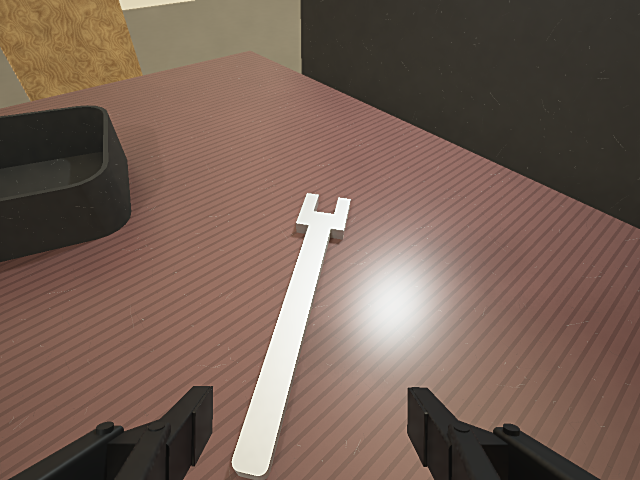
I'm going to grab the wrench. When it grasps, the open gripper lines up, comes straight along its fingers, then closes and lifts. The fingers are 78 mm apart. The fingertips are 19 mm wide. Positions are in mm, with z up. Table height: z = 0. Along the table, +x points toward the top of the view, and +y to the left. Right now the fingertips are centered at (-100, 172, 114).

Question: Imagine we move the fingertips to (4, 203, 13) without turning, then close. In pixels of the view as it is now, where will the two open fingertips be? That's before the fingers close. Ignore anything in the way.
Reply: (225, 321) and (321, 322)

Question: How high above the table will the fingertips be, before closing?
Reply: 13 mm

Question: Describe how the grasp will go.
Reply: It swings in the fingers, since they grip too far from its center of mass.
